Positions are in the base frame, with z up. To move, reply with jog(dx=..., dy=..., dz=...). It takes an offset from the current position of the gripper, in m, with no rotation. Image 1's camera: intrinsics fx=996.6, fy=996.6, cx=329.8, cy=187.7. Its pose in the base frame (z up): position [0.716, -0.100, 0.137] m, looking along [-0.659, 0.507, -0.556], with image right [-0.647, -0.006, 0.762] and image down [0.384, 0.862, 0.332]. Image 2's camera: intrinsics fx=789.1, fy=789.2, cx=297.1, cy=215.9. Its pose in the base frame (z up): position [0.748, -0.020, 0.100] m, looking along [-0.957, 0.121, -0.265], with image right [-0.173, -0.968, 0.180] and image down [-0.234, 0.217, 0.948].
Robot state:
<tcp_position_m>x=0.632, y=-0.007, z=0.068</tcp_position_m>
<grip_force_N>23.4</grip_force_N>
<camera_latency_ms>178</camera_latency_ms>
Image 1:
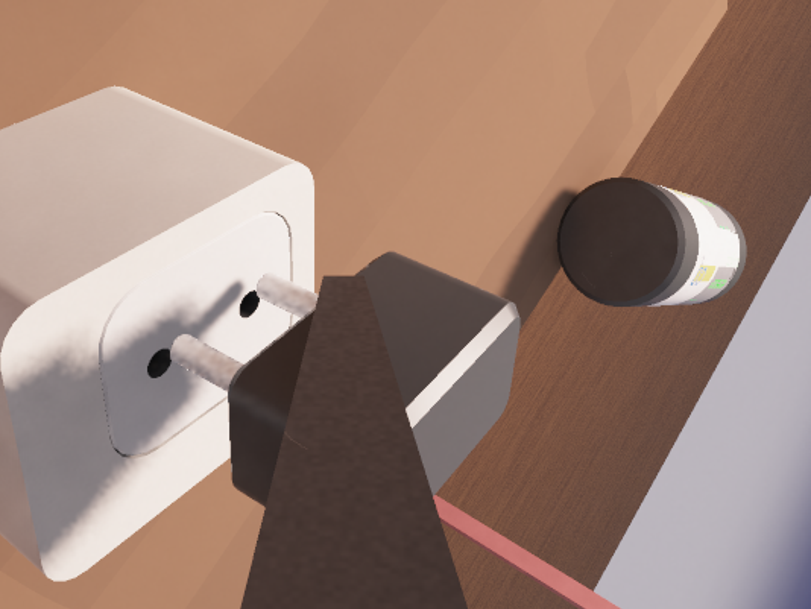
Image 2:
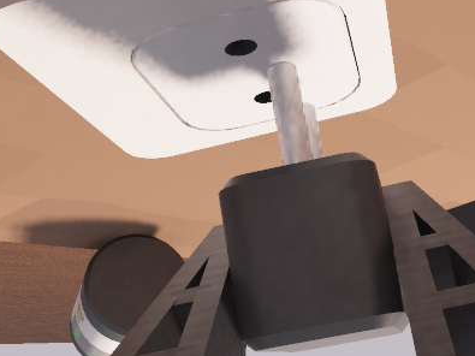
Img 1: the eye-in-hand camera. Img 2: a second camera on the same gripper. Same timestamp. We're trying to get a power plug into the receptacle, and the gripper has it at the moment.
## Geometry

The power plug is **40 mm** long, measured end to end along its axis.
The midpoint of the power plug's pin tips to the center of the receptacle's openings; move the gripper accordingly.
jog(dx=0.000, dy=0.005, dz=-0.004)
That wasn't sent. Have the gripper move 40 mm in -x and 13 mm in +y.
jog(dx=-0.040, dy=0.013, dz=0.000)
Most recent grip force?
23.4 N
